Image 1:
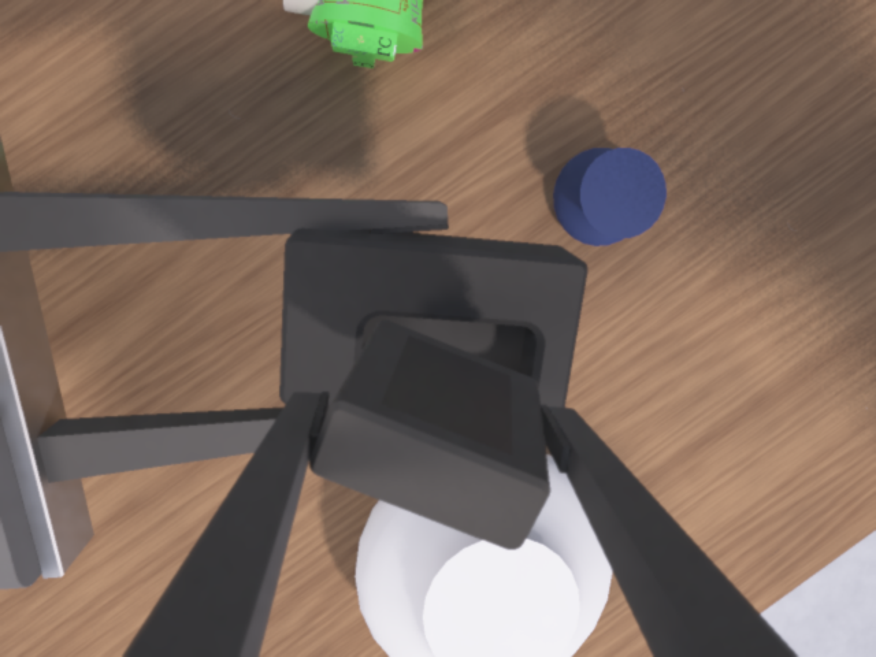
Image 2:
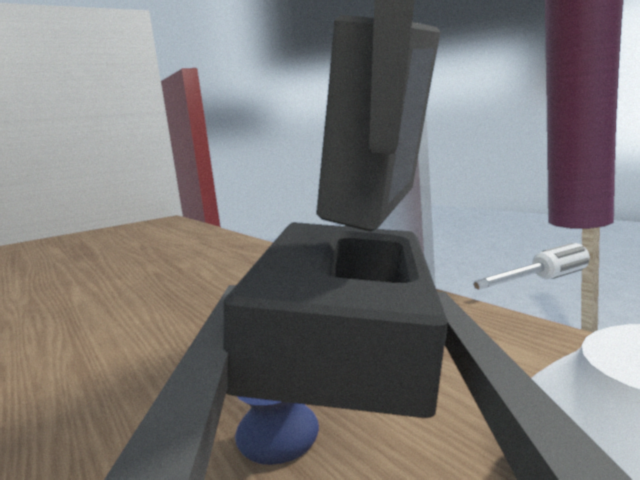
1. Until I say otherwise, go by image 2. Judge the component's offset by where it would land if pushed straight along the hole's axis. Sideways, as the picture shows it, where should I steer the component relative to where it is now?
Further right

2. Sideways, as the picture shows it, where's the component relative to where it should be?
Too far left

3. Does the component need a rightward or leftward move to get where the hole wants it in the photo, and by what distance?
Rightward, 1.3 mm

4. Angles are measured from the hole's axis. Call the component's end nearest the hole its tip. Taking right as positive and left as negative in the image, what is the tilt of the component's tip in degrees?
-3.3°

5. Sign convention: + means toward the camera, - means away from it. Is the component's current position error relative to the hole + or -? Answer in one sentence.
The error is +.

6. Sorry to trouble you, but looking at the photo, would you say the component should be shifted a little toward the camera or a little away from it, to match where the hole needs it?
away

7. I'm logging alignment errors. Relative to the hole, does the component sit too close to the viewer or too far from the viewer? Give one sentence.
It sits too close to the viewer.

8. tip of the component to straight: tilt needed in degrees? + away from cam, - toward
-9.9°

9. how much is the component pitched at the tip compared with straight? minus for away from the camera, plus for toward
-9.9°

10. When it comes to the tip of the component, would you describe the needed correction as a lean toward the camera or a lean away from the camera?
Toward

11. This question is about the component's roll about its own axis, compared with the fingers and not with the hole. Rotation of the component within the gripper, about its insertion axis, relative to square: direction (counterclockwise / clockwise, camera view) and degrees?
clockwise, 15.8°

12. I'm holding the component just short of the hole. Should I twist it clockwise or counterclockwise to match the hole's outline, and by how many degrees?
Counterclockwise, 15.5 degrees.

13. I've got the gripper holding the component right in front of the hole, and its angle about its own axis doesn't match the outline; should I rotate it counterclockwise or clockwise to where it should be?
Rotate it 15.5° counterclockwise.
